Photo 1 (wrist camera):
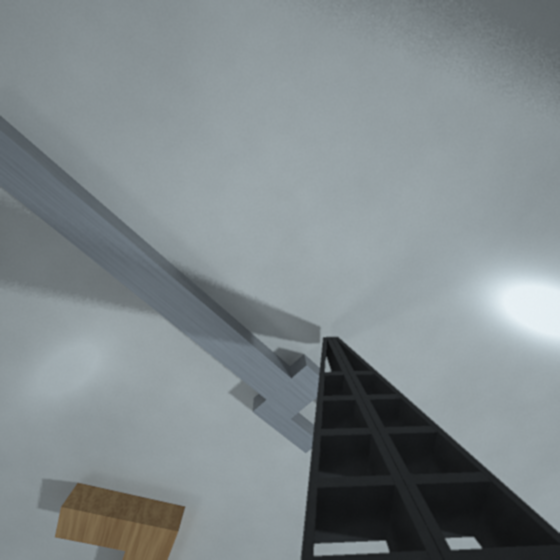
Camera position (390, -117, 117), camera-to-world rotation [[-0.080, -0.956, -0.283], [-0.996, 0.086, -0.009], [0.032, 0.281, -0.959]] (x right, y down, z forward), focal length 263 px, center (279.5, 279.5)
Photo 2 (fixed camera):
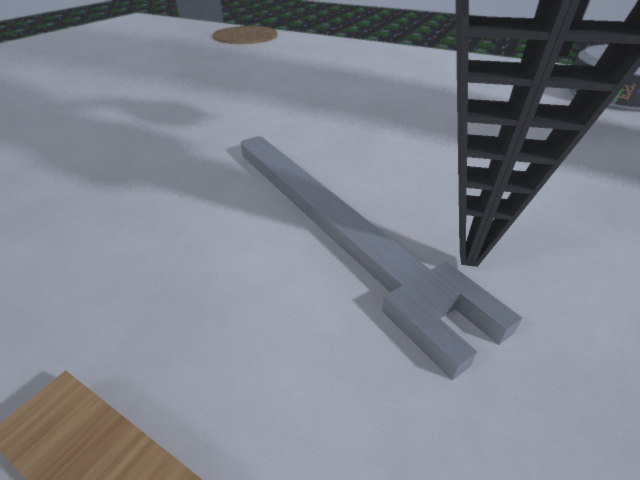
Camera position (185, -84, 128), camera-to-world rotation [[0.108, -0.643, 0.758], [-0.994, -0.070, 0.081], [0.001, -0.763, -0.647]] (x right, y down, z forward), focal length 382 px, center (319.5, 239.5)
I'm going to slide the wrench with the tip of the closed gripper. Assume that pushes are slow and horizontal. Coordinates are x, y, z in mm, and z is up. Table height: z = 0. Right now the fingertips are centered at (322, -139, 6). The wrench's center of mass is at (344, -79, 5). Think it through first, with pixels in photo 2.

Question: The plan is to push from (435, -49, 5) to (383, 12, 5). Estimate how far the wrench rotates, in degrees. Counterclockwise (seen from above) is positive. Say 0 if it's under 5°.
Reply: Center of mass: (343, 224)
Path: (308, 143) to (200, 176)
Looking along the push, its line passes 89 mm right of the center of mass.
Pushing on the right turns it counterclockwise.
Answer: 24
